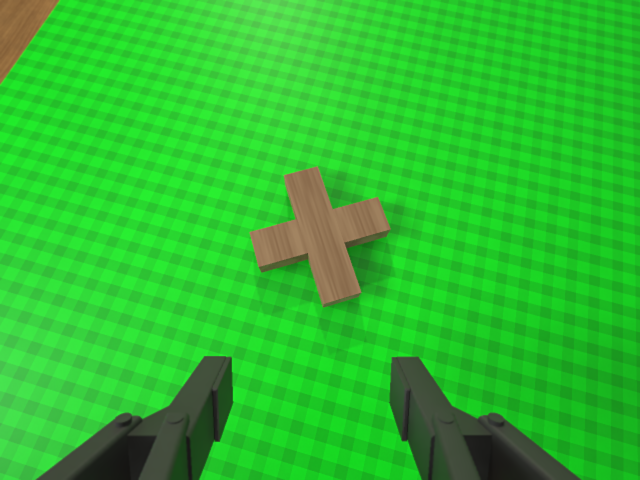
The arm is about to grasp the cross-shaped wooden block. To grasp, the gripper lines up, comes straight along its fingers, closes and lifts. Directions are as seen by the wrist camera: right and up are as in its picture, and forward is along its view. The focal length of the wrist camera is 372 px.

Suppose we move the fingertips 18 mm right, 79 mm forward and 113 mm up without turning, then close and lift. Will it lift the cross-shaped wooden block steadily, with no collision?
No
